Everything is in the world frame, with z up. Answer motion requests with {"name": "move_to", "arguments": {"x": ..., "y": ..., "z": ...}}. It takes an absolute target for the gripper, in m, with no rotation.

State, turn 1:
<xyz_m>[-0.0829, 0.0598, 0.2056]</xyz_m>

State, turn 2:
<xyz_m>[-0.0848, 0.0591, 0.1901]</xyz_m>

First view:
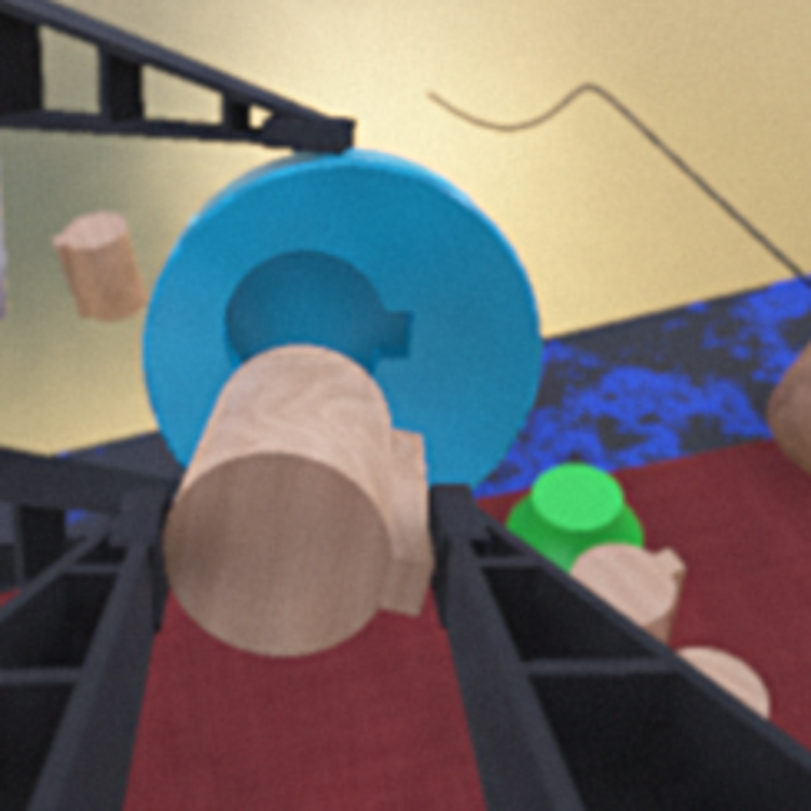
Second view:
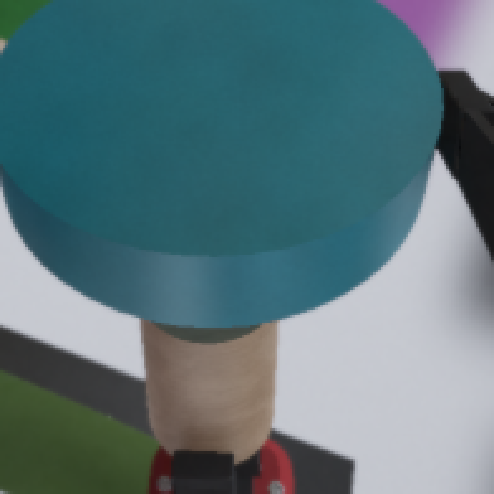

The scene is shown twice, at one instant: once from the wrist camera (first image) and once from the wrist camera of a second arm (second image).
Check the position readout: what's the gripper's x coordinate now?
-0.0848

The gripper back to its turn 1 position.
{"name": "move_to", "arguments": {"x": -0.0829, "y": 0.0598, "z": 0.2056}}
